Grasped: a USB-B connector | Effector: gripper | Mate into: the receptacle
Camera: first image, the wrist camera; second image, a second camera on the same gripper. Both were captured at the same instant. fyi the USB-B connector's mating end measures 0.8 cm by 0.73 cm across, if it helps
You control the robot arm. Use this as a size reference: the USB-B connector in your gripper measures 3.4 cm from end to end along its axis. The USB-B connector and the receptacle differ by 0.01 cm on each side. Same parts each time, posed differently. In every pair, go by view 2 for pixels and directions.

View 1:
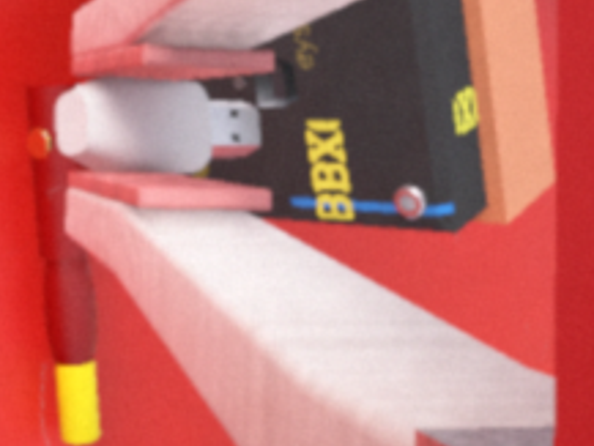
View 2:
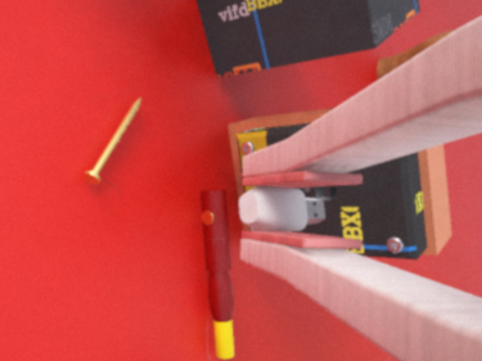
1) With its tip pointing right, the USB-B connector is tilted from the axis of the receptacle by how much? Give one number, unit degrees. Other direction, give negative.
+11
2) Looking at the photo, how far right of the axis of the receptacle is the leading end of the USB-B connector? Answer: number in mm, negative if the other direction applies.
+2.1
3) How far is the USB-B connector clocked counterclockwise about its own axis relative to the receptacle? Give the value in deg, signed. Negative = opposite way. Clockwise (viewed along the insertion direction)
+8
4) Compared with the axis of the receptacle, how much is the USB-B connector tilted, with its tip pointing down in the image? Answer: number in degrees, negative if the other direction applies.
+14

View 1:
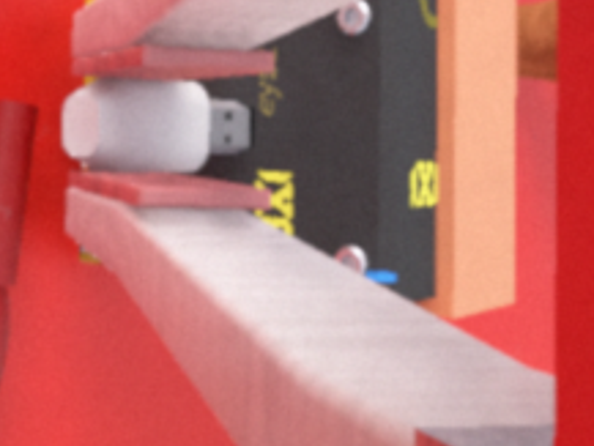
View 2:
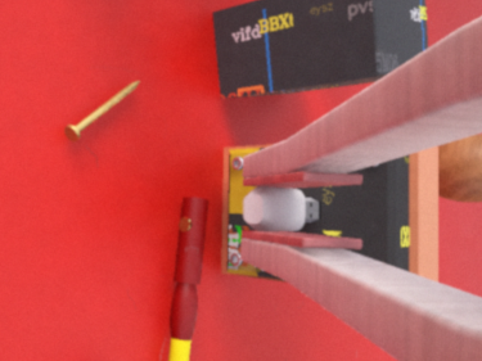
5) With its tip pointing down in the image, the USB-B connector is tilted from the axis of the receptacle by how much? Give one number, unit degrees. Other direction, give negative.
0
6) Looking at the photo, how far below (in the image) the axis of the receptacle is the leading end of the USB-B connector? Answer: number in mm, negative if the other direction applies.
0.0
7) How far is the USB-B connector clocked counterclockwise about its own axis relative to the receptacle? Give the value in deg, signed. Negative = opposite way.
0
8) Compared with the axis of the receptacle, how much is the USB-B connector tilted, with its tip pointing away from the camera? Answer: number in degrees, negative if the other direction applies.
0
